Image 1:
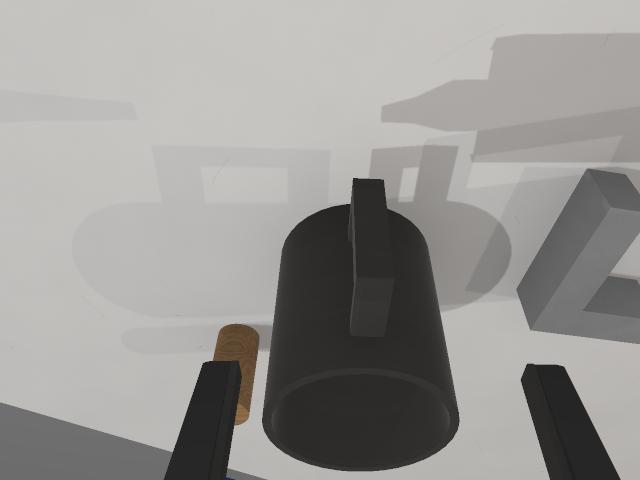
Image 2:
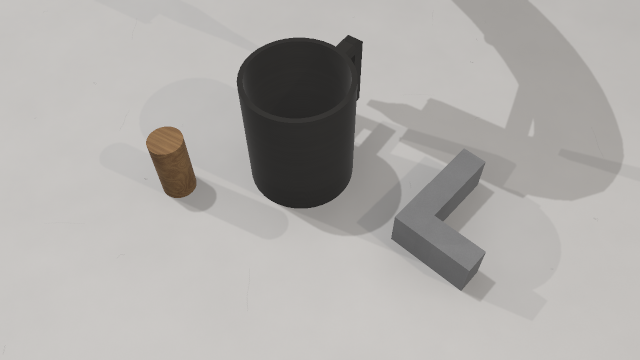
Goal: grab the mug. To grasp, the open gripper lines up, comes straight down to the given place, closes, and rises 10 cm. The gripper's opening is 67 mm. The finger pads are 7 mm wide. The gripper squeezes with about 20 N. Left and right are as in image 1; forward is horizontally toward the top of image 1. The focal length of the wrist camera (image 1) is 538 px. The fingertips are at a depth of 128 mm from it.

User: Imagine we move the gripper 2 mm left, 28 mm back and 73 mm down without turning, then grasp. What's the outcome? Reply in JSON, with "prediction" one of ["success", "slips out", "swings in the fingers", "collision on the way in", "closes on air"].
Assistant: {"prediction": "success"}

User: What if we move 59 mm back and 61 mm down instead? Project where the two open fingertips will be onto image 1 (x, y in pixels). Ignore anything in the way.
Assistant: (276, 327) and (445, 328)
